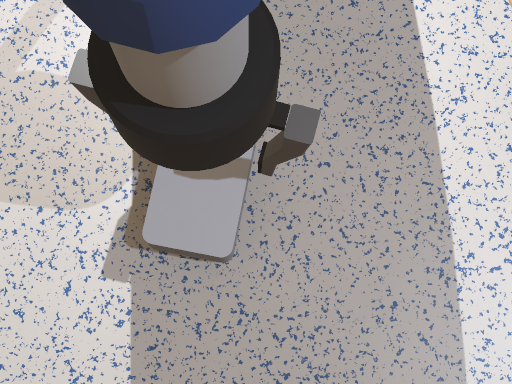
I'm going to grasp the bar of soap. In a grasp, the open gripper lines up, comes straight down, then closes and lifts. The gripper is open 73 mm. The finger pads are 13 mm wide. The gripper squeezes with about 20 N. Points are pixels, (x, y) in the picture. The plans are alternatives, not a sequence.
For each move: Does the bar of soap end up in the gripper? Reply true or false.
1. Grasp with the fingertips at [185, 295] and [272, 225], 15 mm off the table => false
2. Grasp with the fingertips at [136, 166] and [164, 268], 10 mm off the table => false
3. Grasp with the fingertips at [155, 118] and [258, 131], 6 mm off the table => false
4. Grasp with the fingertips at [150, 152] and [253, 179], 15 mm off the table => true
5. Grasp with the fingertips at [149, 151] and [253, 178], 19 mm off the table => true
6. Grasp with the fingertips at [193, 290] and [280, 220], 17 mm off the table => false
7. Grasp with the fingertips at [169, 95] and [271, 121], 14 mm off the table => false
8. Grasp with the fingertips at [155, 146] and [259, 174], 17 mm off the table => true
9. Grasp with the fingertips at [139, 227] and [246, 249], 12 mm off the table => true
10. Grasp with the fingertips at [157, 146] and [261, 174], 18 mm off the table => true
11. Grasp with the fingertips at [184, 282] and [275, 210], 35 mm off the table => false
